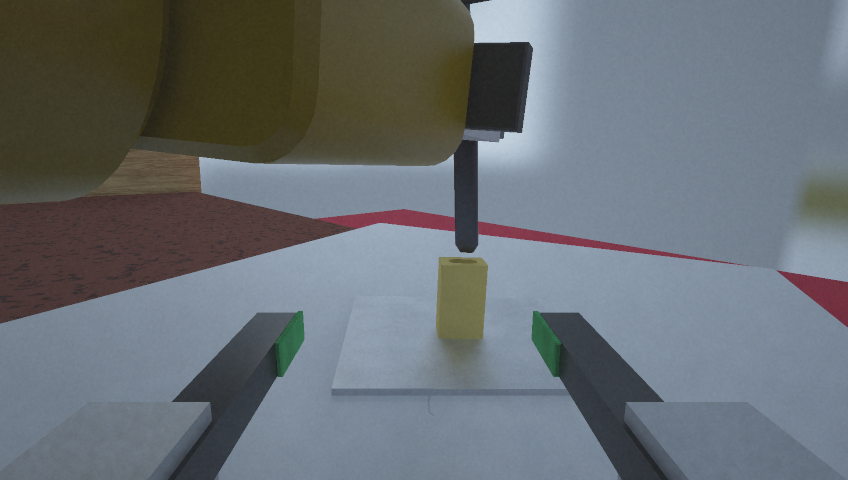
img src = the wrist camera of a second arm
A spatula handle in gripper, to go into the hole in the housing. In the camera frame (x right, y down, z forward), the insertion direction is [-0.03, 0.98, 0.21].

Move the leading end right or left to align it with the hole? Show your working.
Leading end at [466, 251], hole at [462, 261]
Gap along the axis ≈ 4.5 mm
Pushed straight in, it lands at [466, 259]
Its miss has a component of 3.5 px right
Scale that way ≈ 1.87 px/mm
Offset = 3.5 / 1.87 = 1.9 mm
Final answer: Left
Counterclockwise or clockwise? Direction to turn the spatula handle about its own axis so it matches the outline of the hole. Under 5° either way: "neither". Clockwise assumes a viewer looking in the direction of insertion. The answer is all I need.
Counterclockwise
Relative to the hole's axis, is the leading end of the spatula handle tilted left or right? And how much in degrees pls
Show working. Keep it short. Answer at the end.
Leading end at [466, 251]
50 mm back along its center line: [465, 157]
If it were straight, that would be at [472, 157]
The difference has a component of 6.5 px left
At about 1.96 px/mm, that's 6.5 / 1.96 = 3.3 mm
Its top leans asin(3.3 / 50) = 4° that way, so its leading end points right
Final answer: Right, 4°
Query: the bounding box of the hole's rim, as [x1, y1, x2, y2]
[448, 259, 476, 263]
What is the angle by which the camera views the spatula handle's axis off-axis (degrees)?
76°
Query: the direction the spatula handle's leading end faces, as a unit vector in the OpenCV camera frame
[0.03, 0.98, 0.22]
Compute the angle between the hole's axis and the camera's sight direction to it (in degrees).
76°
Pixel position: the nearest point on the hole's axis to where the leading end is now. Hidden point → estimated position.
[463, 253]
